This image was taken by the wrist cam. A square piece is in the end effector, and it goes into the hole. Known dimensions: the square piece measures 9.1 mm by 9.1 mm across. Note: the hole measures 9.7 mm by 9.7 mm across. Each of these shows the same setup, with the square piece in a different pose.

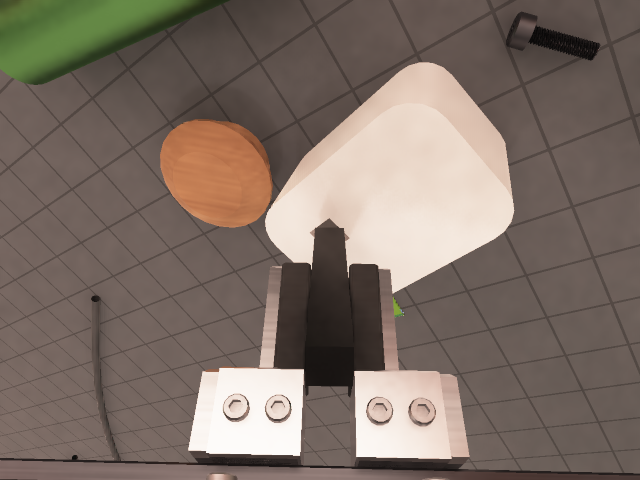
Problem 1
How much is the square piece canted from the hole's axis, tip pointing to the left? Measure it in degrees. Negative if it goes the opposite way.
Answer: 8
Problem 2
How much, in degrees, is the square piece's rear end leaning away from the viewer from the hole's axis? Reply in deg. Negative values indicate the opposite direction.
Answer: -18
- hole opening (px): (329,235)
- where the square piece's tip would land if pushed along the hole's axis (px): (332,232)

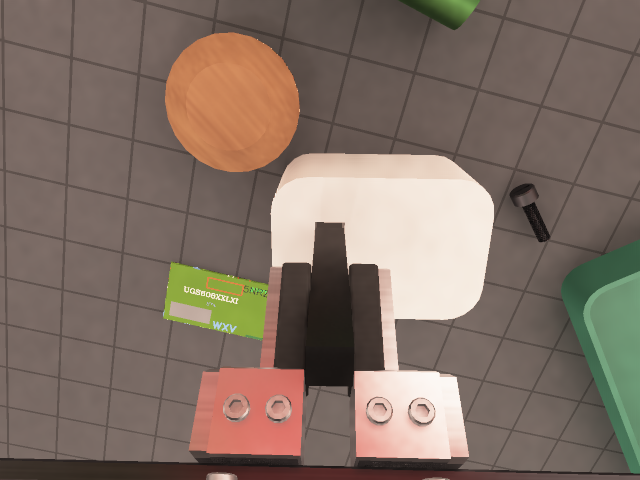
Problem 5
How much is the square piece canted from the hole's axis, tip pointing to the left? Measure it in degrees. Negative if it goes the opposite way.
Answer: 0
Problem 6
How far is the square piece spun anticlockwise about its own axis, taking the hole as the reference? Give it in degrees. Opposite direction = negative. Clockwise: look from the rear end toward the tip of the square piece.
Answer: 0
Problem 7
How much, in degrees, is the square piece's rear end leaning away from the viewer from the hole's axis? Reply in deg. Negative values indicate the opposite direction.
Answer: 0
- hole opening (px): (329,236)
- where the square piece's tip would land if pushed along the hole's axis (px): (329,236)

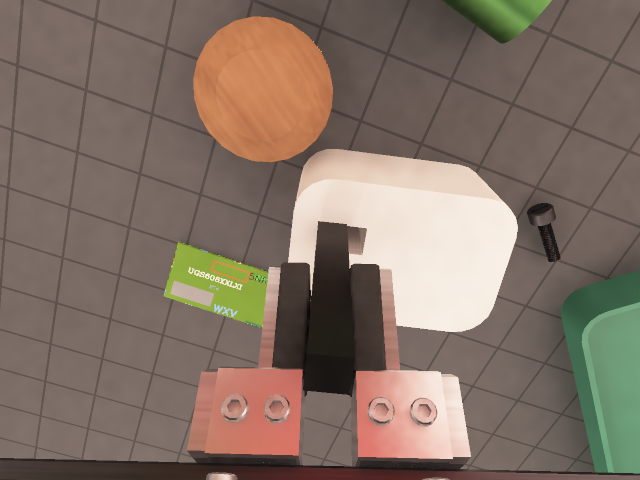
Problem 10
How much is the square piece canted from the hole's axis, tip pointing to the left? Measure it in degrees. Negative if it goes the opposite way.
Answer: 0
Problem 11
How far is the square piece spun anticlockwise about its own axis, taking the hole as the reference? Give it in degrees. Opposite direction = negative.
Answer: 1
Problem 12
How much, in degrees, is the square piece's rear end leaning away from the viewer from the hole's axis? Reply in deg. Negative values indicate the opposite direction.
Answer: 0
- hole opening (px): (349,240)
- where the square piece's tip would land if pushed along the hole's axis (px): (331,233)

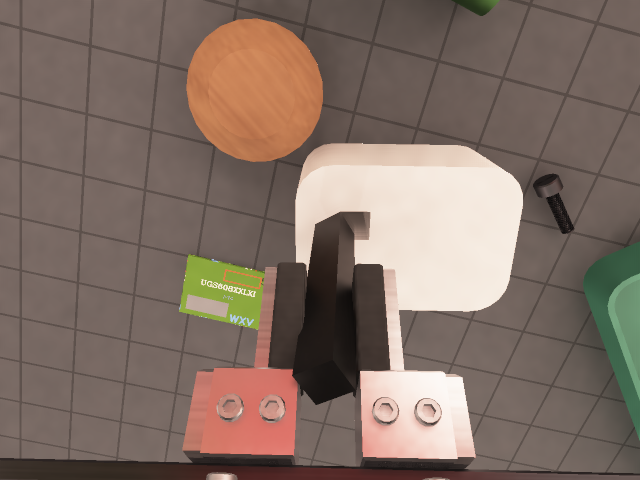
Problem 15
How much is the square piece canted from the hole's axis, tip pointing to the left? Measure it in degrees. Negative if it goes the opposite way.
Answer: -3
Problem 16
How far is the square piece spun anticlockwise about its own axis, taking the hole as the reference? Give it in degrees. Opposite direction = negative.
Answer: 31
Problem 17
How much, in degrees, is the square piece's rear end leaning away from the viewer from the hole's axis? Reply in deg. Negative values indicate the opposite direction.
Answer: 7
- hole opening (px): (354,225)
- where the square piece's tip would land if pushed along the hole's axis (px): (334,225)

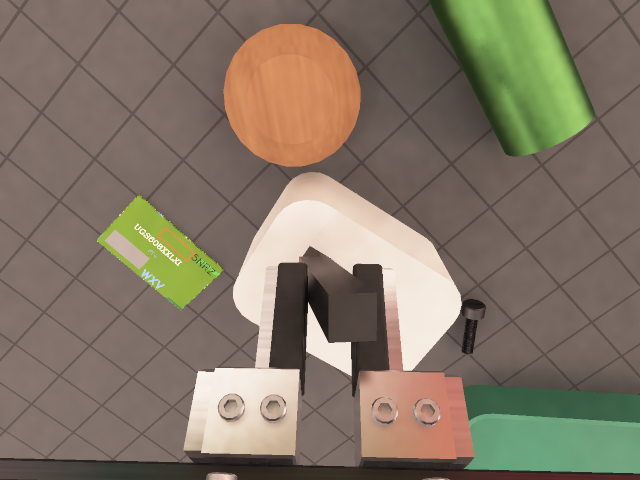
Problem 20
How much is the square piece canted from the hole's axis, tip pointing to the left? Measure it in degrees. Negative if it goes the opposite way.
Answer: 7
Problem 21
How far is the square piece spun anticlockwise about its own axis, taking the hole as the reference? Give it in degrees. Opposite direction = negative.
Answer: 32
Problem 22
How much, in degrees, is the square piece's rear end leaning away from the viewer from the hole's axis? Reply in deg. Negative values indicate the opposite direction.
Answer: -18
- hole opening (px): (314,264)
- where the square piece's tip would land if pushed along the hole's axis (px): (313,264)

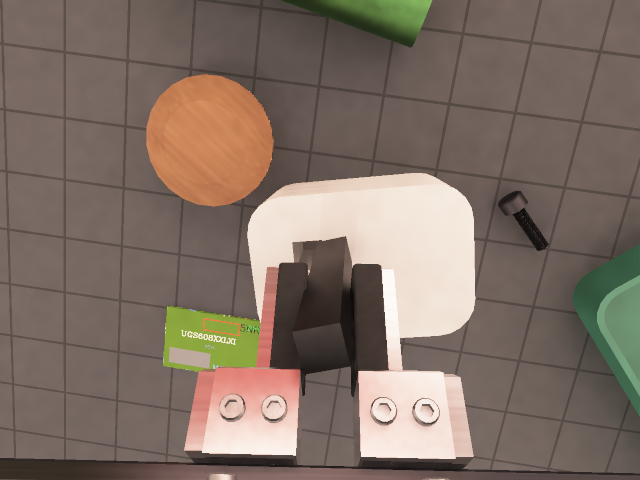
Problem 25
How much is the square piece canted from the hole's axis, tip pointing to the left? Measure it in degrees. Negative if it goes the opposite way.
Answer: 0
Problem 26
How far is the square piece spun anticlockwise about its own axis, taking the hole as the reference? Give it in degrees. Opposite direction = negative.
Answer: 8
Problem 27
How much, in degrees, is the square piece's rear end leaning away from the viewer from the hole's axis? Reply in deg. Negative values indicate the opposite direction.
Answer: 1
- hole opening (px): (308,255)
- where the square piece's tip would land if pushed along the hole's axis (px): (335,252)

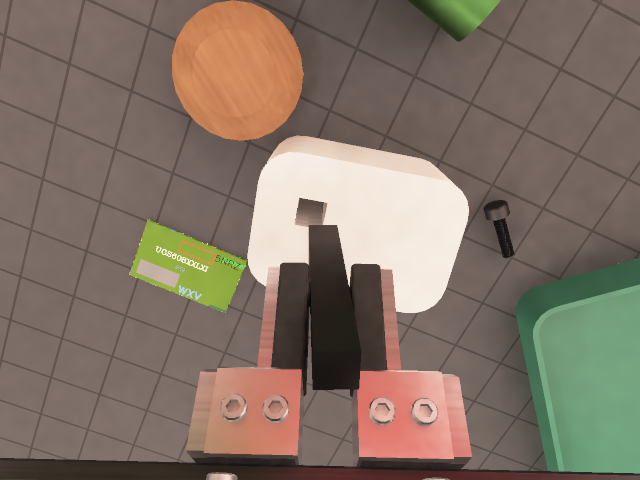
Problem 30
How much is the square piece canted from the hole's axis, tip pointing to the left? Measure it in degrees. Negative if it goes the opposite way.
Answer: 3
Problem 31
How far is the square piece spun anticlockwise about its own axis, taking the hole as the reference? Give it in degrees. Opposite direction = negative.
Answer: 10
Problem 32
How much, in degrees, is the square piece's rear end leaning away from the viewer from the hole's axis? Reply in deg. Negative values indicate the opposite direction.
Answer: 3
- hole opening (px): (310,213)
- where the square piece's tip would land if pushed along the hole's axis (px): (322,226)
